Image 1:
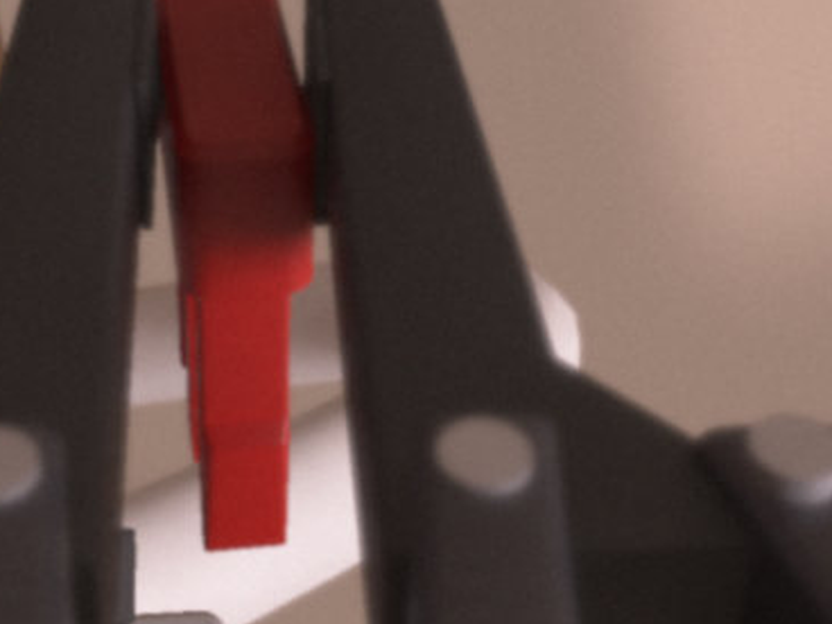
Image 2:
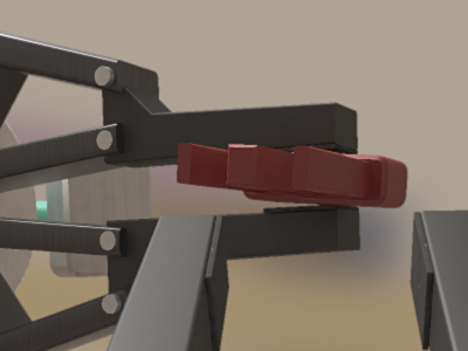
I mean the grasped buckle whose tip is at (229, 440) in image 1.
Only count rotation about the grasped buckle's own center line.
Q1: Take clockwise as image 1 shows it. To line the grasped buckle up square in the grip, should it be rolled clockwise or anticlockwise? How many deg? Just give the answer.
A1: clockwise, 6°
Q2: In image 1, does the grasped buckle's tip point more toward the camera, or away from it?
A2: away
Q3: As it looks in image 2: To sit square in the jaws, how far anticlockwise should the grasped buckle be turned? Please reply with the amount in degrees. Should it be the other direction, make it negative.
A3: +6
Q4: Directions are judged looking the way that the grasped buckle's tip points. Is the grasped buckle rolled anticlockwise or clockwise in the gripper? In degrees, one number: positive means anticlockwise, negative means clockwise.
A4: +6
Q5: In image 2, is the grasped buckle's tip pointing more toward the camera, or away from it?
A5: toward
